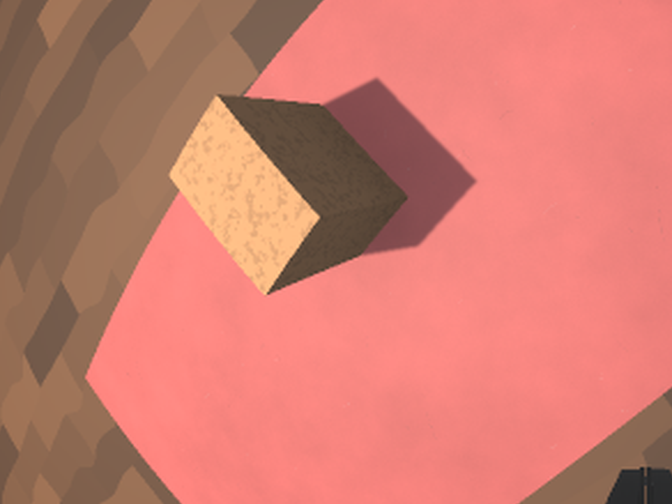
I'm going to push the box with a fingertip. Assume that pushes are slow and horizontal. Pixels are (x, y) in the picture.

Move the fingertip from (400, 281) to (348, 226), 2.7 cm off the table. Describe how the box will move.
It slides along with almost no turn.
